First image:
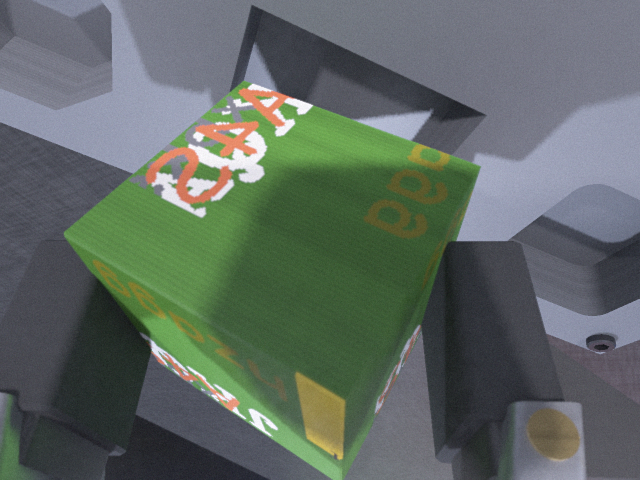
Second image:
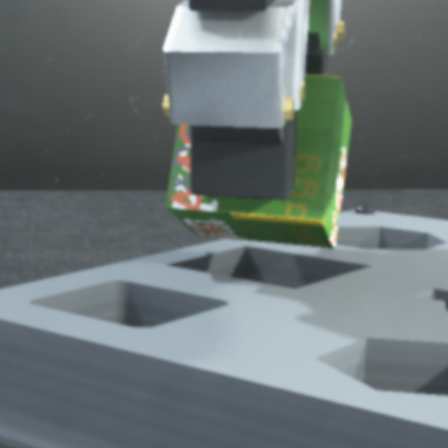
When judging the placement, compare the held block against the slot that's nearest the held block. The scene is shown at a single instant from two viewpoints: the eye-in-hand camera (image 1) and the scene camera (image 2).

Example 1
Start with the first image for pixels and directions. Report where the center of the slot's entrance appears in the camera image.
(328, 148)
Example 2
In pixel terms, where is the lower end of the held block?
(349, 207)
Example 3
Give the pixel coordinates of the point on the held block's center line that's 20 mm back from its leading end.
(280, 298)
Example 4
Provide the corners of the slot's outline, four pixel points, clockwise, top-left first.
(251, 4), (487, 115), (377, 239), (209, 172)
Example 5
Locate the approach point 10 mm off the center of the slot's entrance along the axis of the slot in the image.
(316, 190)
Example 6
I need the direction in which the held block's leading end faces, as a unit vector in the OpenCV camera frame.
[0.53, -0.68, 0.51]
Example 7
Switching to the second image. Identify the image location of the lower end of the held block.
(253, 229)
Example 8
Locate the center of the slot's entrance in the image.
(268, 265)
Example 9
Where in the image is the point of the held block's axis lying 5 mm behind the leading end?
(256, 209)
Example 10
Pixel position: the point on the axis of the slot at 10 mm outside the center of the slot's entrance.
(271, 225)
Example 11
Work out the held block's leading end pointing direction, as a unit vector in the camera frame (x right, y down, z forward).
[-0.15, 0.99, -0.08]
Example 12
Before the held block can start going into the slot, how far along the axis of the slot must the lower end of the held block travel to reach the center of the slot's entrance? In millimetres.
10 mm
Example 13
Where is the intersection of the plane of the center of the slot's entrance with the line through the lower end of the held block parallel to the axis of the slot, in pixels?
(251, 268)
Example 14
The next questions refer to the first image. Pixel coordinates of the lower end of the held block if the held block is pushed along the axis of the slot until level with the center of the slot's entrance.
(358, 165)
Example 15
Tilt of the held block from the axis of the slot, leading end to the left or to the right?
Right
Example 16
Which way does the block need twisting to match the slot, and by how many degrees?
Clockwise, 23°
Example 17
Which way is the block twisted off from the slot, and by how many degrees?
Counterclockwise, 23°
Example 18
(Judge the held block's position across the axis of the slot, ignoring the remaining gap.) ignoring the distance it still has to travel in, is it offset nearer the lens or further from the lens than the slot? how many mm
further from the lens, 2 mm
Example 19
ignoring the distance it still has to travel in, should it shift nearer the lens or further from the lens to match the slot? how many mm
nearer the lens, 2 mm
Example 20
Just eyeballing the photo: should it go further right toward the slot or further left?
It should go further left.
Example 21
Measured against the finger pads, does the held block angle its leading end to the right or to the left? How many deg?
30 degrees right
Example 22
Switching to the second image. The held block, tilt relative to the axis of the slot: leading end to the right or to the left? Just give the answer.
Left
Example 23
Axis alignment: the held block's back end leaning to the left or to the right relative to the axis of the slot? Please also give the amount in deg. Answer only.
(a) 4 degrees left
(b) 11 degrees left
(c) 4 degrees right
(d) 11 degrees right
c
